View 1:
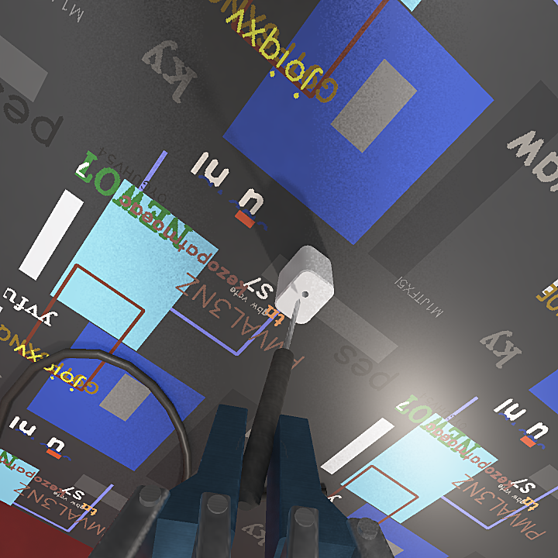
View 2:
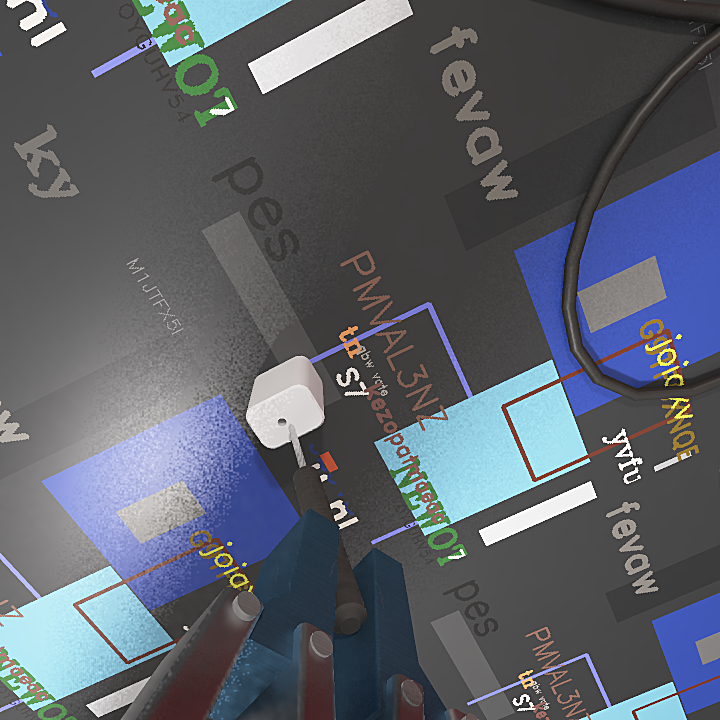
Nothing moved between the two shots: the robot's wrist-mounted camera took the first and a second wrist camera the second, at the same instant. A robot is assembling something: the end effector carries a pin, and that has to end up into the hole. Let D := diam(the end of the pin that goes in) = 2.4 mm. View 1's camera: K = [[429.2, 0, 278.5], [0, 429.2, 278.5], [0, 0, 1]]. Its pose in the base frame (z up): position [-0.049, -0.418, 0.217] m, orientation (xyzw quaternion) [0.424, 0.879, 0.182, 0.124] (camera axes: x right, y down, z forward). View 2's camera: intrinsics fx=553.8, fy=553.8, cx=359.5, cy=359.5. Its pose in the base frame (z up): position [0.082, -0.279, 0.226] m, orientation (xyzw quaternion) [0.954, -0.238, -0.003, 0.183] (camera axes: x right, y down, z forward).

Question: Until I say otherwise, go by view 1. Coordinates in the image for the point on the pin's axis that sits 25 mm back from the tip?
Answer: (290, 330)

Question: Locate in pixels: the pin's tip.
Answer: (299, 298)

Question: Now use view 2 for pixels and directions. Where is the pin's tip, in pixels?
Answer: (290, 423)

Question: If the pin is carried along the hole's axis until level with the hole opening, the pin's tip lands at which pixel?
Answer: (290, 421)

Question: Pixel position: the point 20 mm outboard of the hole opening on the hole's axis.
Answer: (279, 448)

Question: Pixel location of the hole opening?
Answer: (282, 422)

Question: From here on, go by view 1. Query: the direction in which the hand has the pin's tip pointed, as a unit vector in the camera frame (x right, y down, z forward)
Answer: [0.19, -0.51, 0.84]

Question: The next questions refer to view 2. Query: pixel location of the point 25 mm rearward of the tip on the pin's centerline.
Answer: (299, 453)

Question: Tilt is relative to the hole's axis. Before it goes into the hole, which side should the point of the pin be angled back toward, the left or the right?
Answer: It should be angled back toward the right.

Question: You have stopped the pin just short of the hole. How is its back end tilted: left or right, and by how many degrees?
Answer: Right, 9°

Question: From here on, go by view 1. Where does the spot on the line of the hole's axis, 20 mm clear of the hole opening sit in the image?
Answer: (304, 315)

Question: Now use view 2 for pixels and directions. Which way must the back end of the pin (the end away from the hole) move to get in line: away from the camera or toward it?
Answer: Away from the camera

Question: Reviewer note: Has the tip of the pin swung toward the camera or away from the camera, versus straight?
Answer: The tip has swung 4° away from the camera.

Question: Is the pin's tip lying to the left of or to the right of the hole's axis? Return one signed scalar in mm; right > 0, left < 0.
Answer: 3.1

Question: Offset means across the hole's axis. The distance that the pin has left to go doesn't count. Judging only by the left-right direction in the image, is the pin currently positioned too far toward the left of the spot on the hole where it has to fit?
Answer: No

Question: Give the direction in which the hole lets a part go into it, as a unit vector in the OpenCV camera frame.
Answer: [-0.08, -0.35, 0.93]

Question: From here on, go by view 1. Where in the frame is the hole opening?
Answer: (305, 294)

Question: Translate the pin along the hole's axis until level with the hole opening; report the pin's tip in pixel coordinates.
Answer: (299, 296)
